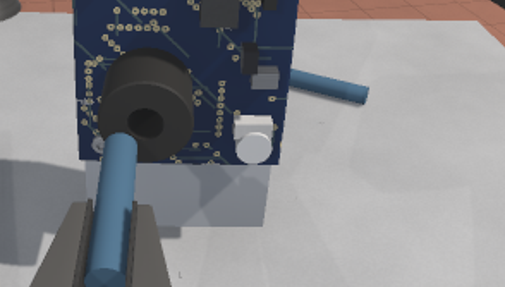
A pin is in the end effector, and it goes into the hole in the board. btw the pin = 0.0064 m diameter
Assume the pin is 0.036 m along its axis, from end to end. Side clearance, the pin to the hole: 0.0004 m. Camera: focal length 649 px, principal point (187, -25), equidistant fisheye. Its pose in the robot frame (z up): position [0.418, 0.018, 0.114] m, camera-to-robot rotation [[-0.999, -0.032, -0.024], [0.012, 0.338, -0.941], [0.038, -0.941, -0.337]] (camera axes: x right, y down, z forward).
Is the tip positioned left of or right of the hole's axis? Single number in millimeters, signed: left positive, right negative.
4
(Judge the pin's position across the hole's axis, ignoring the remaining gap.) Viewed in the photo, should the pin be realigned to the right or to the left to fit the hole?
Right
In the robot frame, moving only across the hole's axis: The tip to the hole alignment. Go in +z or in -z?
+z
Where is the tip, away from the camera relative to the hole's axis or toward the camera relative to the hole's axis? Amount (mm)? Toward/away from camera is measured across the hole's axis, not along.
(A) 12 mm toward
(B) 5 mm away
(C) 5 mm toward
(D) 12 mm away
B
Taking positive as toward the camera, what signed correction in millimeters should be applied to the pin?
+5 mm
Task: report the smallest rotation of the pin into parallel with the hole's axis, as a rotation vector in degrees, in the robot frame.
[-1, 0, -1]
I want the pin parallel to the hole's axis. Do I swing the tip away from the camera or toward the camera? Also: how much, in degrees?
1° toward
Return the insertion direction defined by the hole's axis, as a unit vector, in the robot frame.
[0.00, -1.00, 0.00]
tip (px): (120, 147)
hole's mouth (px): (145, 124)
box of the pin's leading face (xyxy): [103, 133, 137, 160]
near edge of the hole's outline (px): (147, 108)
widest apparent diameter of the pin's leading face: 34 px
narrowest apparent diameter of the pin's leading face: 27 px
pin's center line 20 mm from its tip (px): (113, 213)
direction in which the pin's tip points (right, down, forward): [-0.03, -0.33, 0.95]
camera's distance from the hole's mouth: 12.4 cm
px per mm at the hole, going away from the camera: 4.4
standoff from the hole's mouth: 2 mm
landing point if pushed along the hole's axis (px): (121, 141)
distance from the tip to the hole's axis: 6 mm
